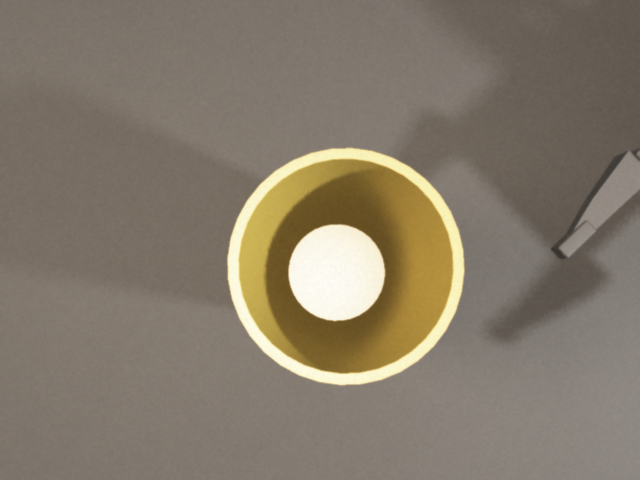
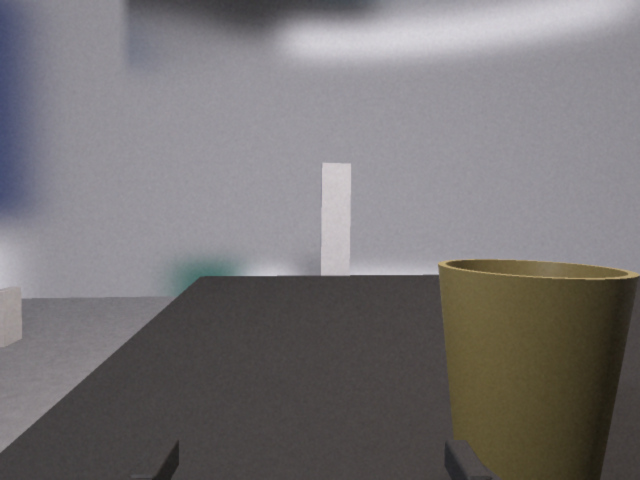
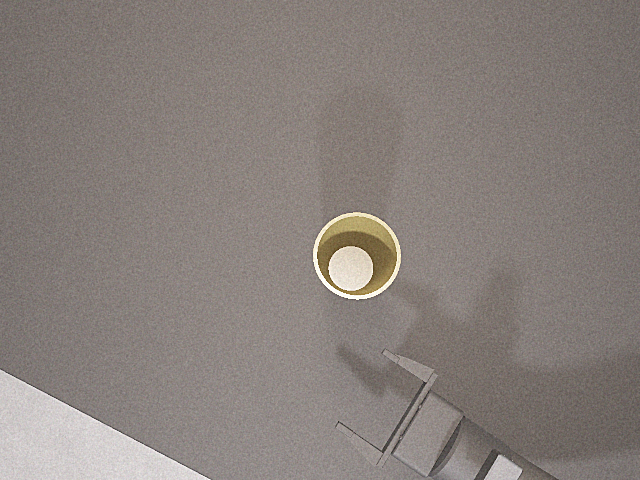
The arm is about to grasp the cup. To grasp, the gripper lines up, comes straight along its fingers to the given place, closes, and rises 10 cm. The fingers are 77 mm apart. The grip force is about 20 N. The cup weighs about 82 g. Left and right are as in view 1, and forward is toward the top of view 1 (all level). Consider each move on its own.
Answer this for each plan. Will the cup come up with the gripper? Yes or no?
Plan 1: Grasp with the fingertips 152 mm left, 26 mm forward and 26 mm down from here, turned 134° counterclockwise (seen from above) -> No
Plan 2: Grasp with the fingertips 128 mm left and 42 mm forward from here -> No
